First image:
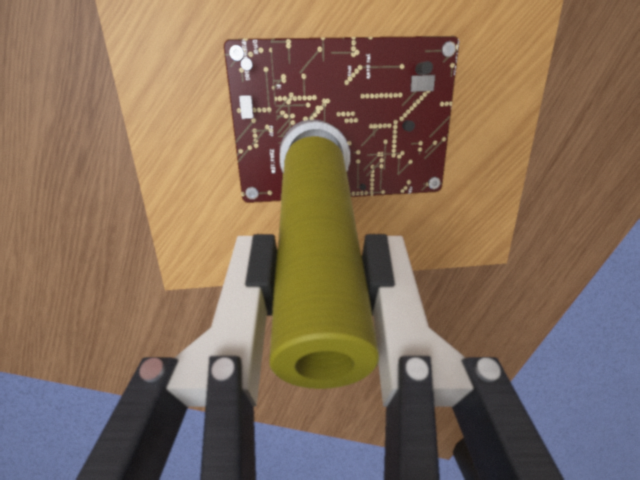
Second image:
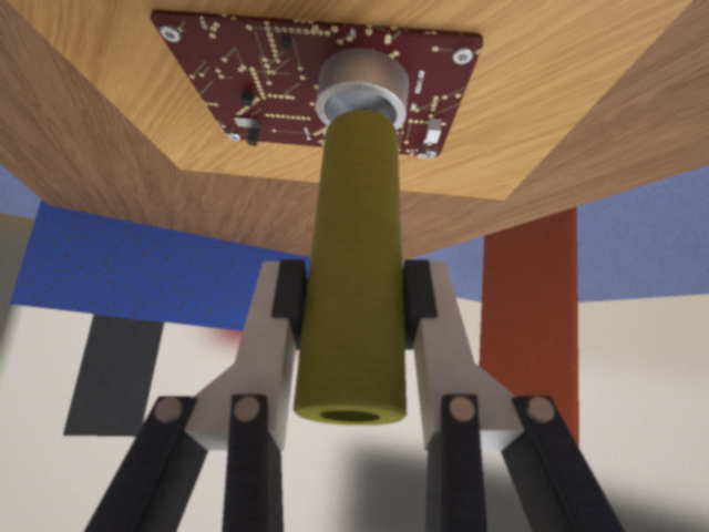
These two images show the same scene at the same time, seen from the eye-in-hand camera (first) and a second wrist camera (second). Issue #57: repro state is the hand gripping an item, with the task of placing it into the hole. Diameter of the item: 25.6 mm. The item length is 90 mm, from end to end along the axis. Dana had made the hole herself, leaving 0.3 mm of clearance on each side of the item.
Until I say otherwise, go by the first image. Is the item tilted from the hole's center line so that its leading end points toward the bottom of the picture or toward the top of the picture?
Up

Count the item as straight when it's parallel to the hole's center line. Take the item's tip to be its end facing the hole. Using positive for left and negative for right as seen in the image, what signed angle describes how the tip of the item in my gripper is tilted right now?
-4°

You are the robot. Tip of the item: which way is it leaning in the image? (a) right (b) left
a

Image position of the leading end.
(314, 164)

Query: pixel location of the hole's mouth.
(315, 158)

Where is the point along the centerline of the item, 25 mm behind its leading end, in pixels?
(316, 199)

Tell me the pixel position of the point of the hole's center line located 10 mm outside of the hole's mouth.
(317, 163)

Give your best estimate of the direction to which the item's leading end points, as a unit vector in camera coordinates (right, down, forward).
[-0.04, -0.68, 0.73]

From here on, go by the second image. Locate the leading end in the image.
(361, 141)

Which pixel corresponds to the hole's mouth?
(360, 114)

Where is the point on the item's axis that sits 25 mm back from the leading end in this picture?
(359, 195)

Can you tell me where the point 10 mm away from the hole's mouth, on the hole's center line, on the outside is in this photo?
(357, 139)

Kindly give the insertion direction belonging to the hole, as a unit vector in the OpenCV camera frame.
[0.11, -0.97, 0.21]

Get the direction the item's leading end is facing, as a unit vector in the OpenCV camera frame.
[0.04, -0.85, 0.52]

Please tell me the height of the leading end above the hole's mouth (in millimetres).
11

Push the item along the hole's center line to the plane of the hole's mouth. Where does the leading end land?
(364, 114)

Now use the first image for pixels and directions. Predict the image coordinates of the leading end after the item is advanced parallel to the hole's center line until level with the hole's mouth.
(312, 159)

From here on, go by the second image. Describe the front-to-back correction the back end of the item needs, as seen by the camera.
Leaning away from the camera

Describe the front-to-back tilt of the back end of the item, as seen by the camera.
Leaning toward the camera

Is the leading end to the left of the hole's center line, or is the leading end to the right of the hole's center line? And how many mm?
2 mm right
